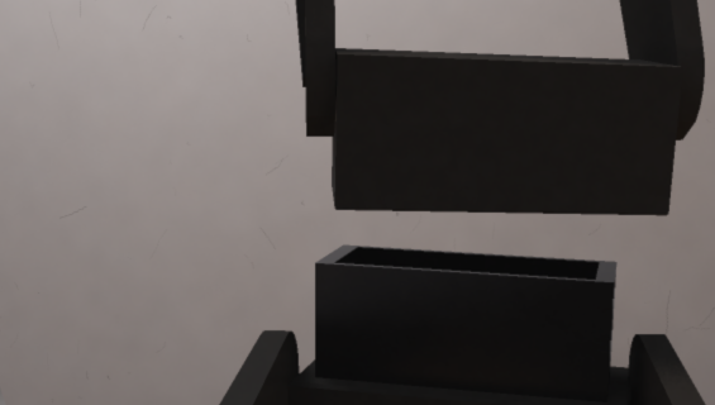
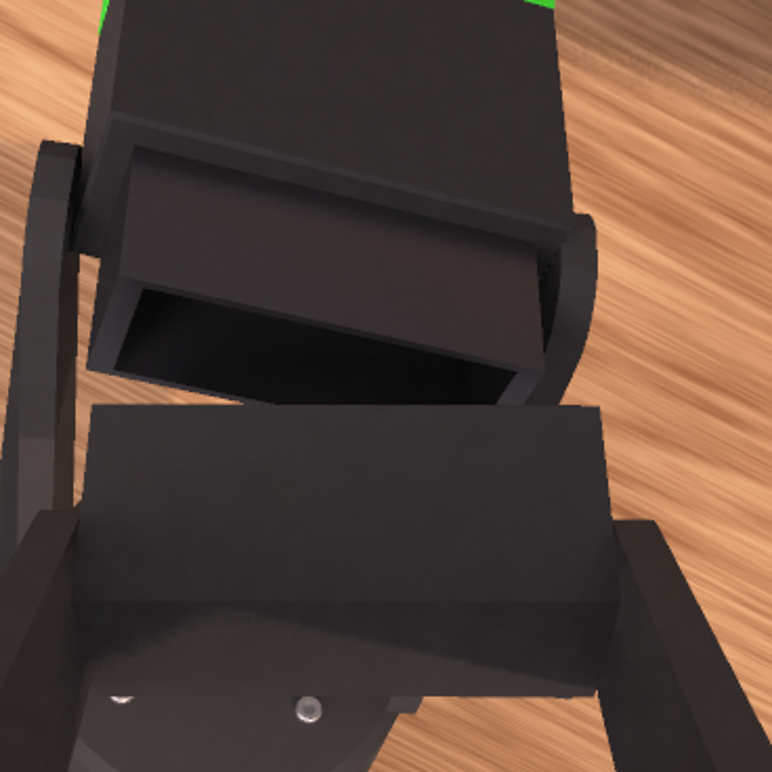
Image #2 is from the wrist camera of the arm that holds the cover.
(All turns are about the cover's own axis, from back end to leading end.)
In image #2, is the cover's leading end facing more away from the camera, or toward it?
away
